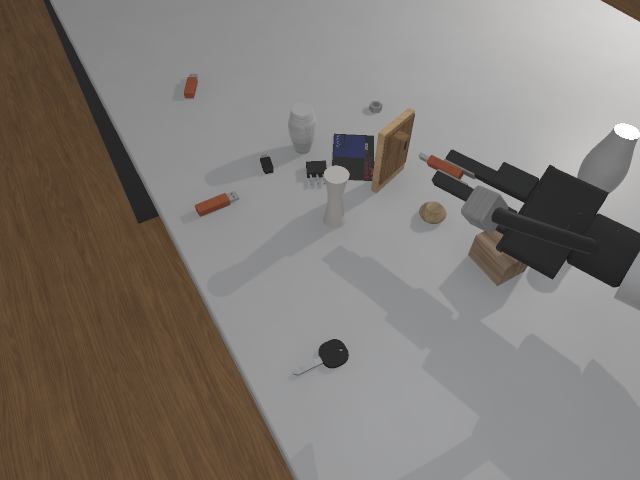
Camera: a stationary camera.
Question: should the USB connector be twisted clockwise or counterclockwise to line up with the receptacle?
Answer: clockwise
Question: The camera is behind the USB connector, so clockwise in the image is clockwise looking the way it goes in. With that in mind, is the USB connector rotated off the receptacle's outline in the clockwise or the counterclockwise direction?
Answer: It's rotated off in the counterclockwise direction.
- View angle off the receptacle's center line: 69°
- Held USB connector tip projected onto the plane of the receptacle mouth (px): (404, 147)
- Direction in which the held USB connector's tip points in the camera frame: [-0.78, -0.49, 0.39]
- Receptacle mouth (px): (405, 145)
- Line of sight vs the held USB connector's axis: 71°
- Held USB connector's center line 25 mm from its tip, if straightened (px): (439, 166)
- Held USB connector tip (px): (420, 155)
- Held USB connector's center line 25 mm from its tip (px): (440, 165)
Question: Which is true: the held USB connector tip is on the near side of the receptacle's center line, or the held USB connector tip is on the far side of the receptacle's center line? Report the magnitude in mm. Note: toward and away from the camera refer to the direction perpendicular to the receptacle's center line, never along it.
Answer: Unclear from this view: probably between 5.0 mm to the near side and 9.0 mm to the far side. A closer look or another angle would help.
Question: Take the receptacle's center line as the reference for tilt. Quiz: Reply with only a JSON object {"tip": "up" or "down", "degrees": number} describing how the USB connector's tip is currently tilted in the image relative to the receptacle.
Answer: {"tip": "down", "degrees": 2}
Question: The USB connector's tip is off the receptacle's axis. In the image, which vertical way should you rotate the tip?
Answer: Up
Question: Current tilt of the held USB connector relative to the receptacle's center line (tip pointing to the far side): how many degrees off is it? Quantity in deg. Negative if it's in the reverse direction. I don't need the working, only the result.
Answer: 0
